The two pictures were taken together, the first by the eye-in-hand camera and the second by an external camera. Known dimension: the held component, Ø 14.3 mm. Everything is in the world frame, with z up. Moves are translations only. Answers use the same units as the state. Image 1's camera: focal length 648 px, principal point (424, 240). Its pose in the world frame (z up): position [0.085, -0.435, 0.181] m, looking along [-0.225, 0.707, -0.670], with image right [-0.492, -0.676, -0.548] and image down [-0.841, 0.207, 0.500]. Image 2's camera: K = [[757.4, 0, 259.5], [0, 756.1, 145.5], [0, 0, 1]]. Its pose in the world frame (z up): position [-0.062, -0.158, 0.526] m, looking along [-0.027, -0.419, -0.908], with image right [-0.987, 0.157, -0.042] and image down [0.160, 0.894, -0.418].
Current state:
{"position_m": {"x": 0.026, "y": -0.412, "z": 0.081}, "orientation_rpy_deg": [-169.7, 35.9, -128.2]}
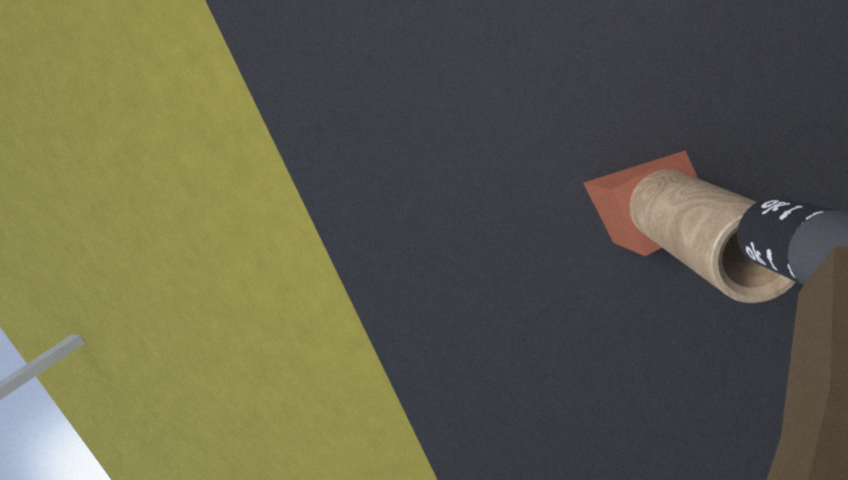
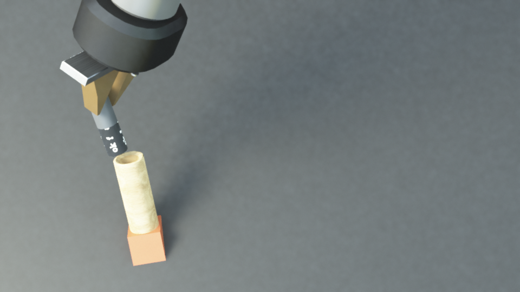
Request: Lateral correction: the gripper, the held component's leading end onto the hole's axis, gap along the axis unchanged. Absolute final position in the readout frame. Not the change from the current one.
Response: {"x": 0.020, "y": -0.410, "z": 0.083}
